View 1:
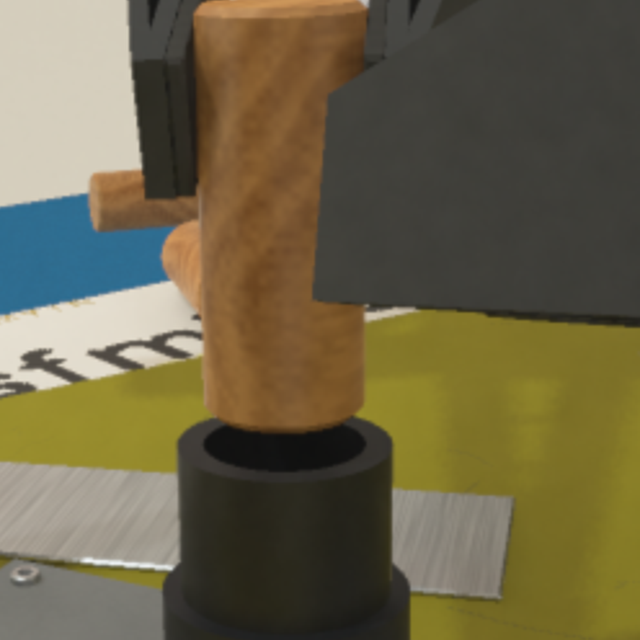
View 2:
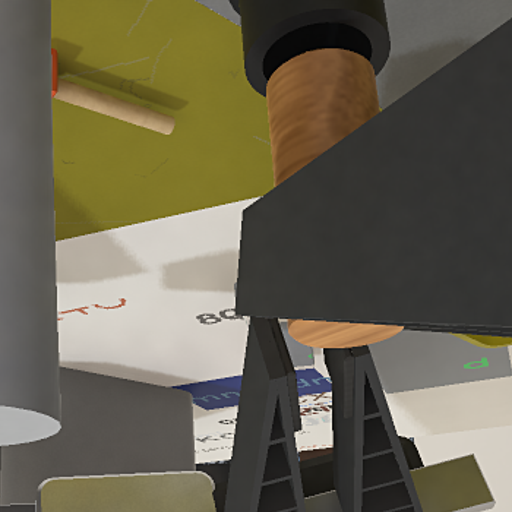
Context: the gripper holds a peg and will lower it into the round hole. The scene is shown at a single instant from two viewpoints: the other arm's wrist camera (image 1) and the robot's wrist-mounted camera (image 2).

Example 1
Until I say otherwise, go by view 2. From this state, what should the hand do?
It's lined up and straight, so push it straight in.
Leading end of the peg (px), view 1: (284, 408)
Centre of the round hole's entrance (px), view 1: (284, 442)
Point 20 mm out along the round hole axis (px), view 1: (282, 251)
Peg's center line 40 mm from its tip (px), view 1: (280, 5)
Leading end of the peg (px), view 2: (319, 80)
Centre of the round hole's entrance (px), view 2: (316, 60)
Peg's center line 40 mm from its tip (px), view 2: (348, 328)
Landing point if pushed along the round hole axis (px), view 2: (316, 60)
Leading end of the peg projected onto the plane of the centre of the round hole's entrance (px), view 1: (284, 442)
